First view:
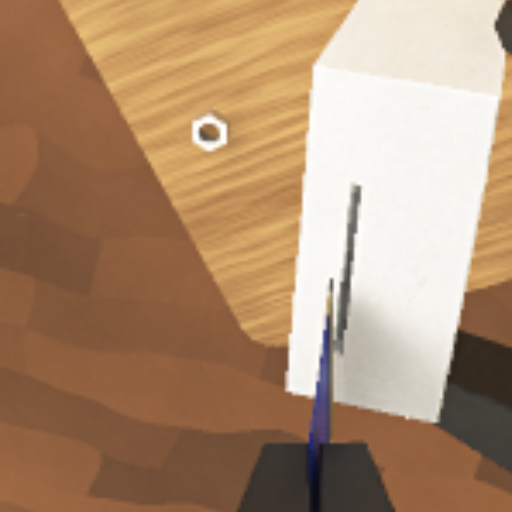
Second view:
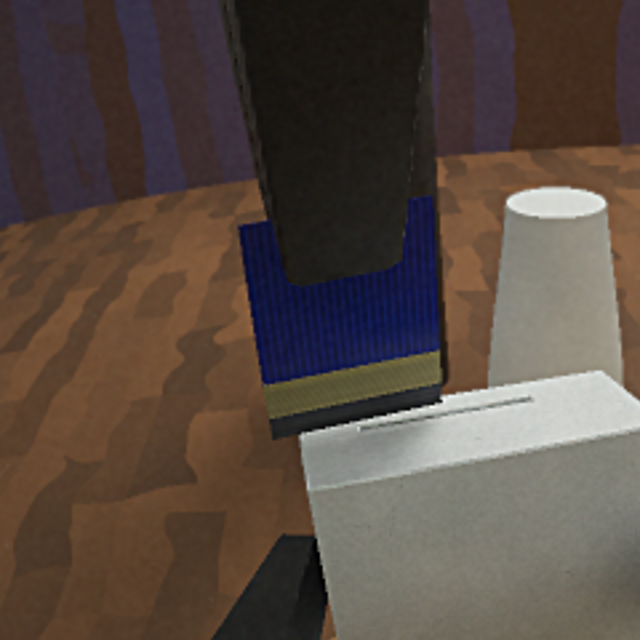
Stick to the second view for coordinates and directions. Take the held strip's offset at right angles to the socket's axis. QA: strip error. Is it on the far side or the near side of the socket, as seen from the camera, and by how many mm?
Near side, 1.7 mm
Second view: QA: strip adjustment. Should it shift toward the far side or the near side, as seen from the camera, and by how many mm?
Far side, 1.7 mm
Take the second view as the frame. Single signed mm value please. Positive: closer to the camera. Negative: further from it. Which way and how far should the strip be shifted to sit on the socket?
-1.7
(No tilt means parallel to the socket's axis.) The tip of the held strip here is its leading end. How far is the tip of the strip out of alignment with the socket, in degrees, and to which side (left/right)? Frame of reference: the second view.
2 degrees, left
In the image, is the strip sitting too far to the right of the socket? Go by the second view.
No
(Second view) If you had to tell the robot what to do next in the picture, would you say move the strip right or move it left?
I'd say move it right.
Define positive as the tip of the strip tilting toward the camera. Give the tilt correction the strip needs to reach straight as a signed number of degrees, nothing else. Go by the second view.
8
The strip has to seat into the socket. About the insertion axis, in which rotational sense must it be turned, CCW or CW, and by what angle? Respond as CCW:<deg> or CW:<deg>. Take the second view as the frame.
CW:6
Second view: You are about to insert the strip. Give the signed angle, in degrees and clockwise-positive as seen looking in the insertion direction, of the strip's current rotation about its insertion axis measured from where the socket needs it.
-6°
